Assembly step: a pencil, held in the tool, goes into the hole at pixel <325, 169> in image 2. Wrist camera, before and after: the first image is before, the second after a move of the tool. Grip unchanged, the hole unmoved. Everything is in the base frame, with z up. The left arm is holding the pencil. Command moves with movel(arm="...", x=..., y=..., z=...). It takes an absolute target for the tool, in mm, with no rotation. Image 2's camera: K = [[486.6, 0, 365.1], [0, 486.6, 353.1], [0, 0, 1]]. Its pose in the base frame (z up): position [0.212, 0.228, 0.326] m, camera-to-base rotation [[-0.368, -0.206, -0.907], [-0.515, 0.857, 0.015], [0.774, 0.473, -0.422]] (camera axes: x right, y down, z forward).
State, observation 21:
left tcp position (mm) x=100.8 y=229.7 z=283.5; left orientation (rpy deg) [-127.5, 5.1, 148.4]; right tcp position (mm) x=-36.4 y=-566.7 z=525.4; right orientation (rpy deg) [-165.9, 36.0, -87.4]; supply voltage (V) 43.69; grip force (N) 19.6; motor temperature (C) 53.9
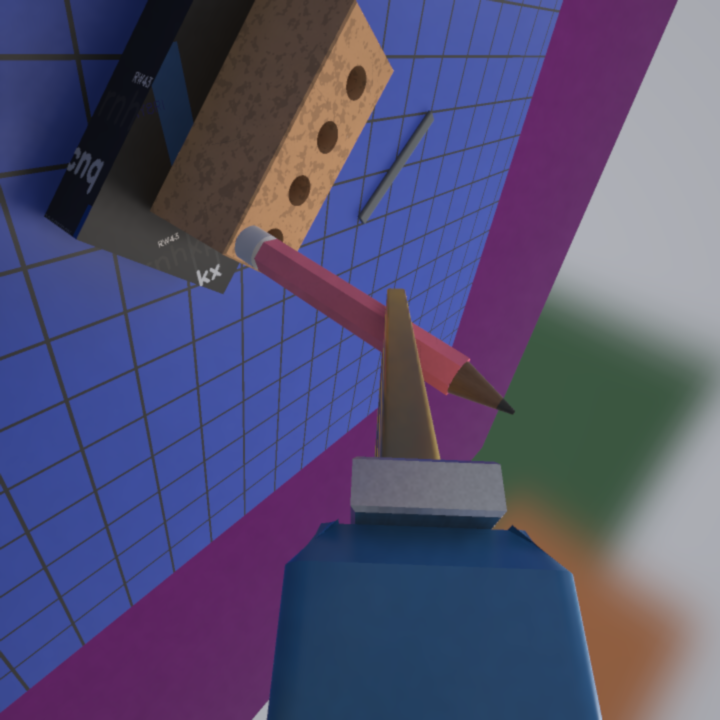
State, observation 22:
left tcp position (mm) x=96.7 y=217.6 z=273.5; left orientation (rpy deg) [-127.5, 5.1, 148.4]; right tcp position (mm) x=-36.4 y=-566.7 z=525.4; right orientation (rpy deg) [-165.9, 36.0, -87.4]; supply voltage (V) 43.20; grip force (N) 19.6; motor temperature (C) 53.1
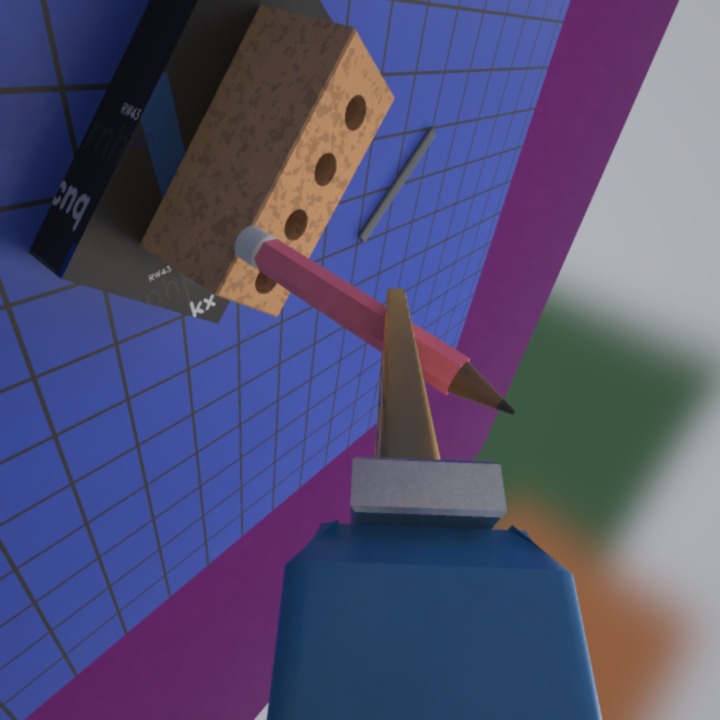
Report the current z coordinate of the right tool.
525.4
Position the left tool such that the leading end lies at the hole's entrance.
movel(arm="left", x=74.6, y=182.0, z=266.7)
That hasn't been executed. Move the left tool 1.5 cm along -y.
movel(arm="left", x=96.7, y=202.6, z=273.5)
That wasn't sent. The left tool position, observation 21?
x=100.8 y=229.7 z=283.5
